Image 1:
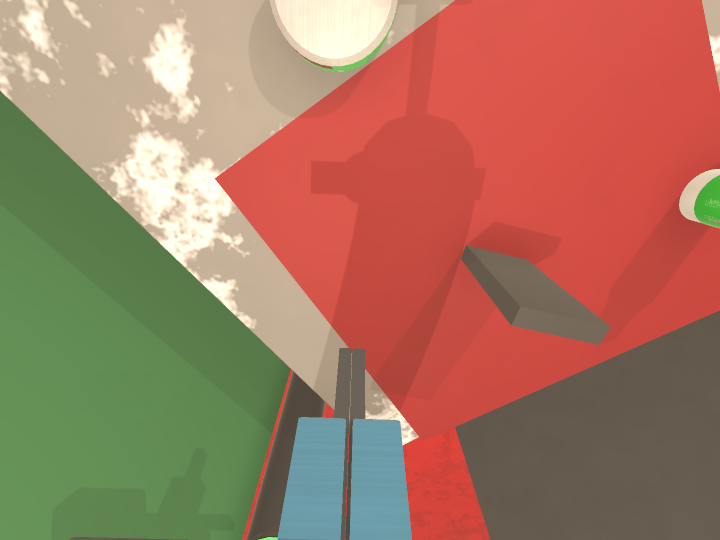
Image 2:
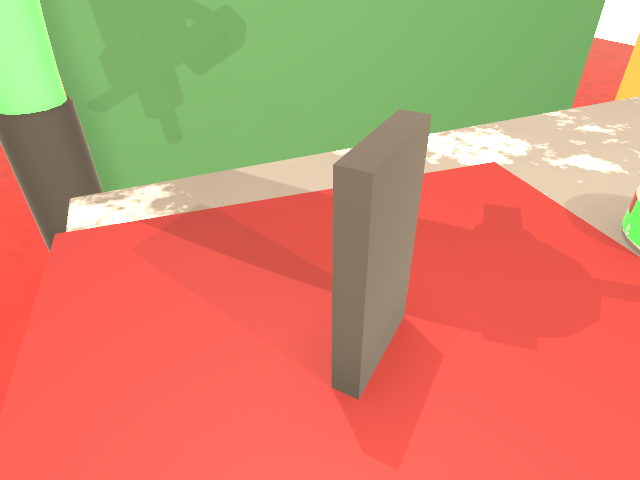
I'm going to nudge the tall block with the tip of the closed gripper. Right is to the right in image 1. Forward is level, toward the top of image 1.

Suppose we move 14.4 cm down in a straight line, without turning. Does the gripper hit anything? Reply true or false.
false
